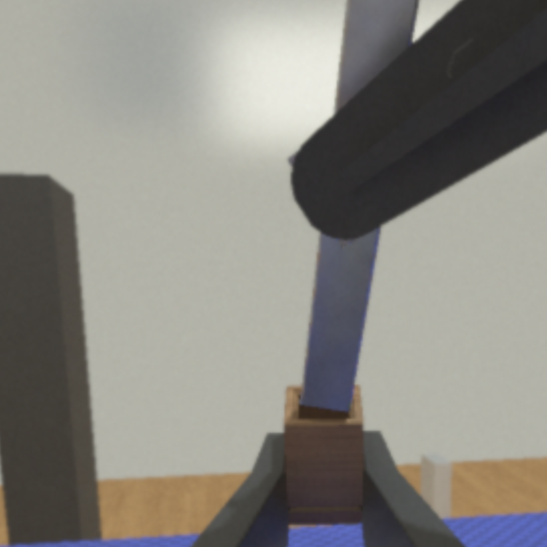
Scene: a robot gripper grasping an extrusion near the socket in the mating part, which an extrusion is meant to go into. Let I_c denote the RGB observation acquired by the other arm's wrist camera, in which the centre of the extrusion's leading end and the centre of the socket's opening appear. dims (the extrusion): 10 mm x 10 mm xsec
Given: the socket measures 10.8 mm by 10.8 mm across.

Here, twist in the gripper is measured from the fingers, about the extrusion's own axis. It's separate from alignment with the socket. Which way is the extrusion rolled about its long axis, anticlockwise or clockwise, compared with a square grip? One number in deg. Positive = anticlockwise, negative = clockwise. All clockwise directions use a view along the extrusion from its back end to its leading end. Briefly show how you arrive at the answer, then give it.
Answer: Across its leading end, its midline runs from (302, 390) to (351, 398)
Square in the fingers, that would run from (304, 387) to (350, 402)
So it's rolled about 18° anticlockwise
Answer: 18
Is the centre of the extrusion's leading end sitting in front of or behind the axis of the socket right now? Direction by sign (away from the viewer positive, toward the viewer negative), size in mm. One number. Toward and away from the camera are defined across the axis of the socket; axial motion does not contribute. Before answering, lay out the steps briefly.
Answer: Leading end at (327, 394), socket at (323, 403)
Gap along the axis ≈ 3.8 mm
Pushed straight in, it lands at (327, 410)
Its miss has a component of 7.6 px toward the viewer
Scale that way ≈ 2.52 px/mm
Offset = 7.6 / 2.52 = 3.0 mm
Answer: -3.0
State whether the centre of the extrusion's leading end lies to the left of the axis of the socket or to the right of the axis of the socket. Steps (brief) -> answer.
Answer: Leading end at (327, 394), socket at (323, 403)
Gap along the axis ≈ 3.8 mm
Pushed straight in, it lands at (327, 410)
Its miss has a component of 3.8 px to the right
Scale that way ≈ 4.89 px/mm
Offset = 3.8 / 4.89 = 0.8 mm
Answer: right
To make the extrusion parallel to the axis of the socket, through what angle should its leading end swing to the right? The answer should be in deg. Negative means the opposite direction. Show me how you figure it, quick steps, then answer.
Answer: Leading end at (327, 394)
50 mm back along its center line: (365, 127)
If it were straight, that would be at (323, 122)
The difference has a component of 41.4 px to the right
At about 6.31 px/mm, that's 41.4 / 6.31 = 6.6 mm
Its back end leans asin(6.6 / 50) = 8° that way, so its leading end points to the left
Answer: 8
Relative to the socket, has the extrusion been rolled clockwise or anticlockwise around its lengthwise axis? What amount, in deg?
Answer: 6° clockwise
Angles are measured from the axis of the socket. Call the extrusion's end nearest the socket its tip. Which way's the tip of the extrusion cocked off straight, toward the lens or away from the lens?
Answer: Away
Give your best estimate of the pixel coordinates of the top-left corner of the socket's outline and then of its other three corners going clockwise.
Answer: (297, 390), (348, 389), (350, 416), (296, 417)
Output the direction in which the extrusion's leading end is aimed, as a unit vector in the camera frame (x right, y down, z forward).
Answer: [-0.12, 0.80, 0.59]
